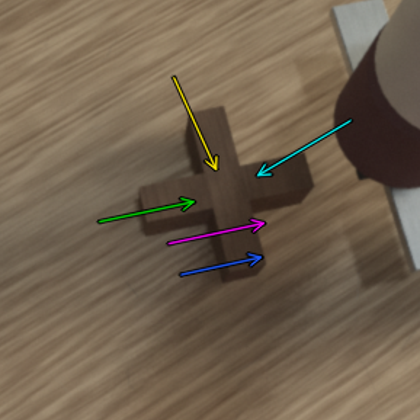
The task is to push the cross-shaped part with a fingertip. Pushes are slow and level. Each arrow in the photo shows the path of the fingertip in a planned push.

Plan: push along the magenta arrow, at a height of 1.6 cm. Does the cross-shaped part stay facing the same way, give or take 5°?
No.

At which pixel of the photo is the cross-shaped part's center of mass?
(223, 195)

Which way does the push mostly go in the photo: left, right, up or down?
right
